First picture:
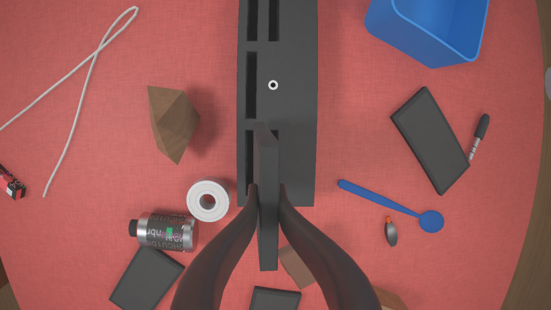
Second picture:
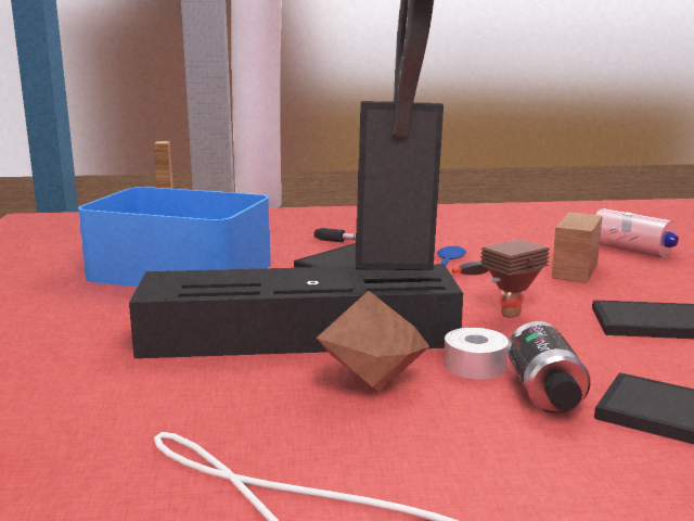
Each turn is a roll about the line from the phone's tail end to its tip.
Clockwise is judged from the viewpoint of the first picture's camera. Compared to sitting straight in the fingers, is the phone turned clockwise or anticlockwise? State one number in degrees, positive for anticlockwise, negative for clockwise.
0
